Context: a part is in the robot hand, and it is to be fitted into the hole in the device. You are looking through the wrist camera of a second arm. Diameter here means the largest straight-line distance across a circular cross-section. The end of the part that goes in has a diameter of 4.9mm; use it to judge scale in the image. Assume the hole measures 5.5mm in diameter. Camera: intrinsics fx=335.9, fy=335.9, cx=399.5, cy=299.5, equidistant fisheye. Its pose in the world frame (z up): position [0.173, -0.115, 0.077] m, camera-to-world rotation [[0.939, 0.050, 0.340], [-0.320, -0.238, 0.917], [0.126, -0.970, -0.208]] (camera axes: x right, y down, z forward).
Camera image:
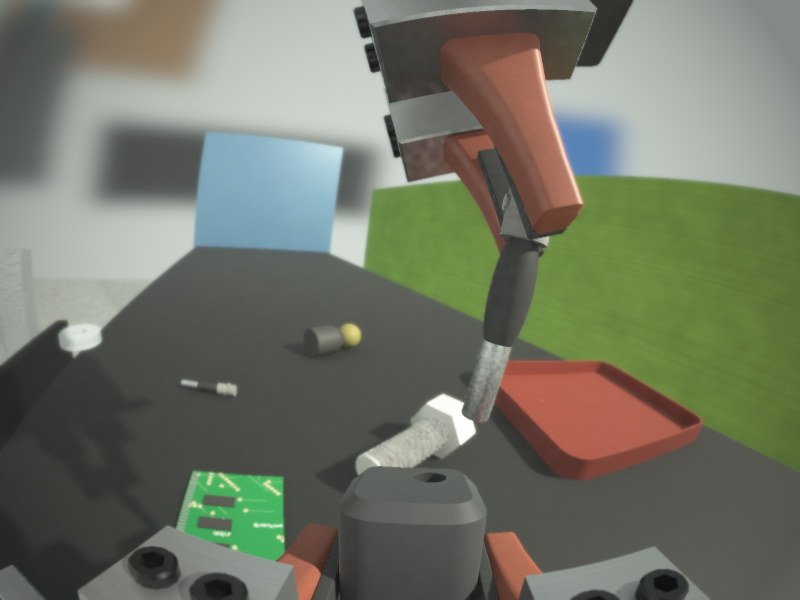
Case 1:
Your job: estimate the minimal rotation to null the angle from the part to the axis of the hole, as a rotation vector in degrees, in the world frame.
[-20, -4, 3]
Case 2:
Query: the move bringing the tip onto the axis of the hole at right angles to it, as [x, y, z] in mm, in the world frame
[-6.3, 2.9, -0.9]
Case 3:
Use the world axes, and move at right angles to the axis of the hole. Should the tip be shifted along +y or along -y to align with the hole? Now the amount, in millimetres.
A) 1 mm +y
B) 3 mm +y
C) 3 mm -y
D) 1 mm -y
B
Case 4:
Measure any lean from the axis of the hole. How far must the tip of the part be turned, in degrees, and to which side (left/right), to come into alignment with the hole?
14 degrees, right
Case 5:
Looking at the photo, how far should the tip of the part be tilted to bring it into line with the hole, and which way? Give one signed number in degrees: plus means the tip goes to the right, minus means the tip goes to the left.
14°
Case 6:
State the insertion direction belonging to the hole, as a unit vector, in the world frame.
[-0.05, -0.40, -0.92]
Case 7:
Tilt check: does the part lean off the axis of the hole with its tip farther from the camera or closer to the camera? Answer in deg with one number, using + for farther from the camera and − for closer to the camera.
16
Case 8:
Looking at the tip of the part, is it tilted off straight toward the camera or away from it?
Away
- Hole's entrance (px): [429, 477]
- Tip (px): [474, 416]
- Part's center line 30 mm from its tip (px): [523, 241]
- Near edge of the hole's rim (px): [428, 482]
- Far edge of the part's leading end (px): [474, 410]
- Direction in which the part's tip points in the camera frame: [-0.23, 0.97, 0.12]
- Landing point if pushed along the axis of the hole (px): [470, 477]
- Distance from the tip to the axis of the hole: 7 mm
